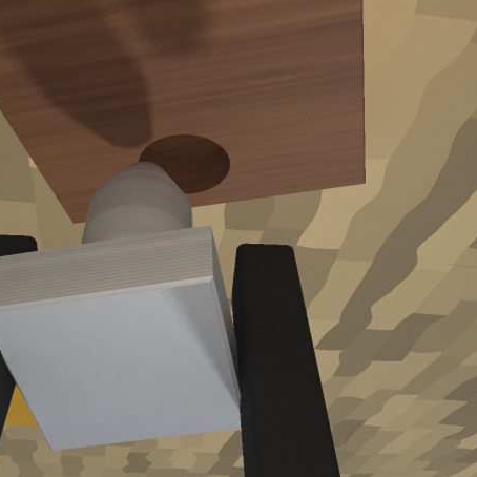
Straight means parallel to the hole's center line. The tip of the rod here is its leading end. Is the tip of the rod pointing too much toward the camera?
No
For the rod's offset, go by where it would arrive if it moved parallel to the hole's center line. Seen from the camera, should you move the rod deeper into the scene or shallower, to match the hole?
Deeper
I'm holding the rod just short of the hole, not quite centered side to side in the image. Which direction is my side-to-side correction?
Rightward.
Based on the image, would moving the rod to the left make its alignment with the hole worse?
Yes
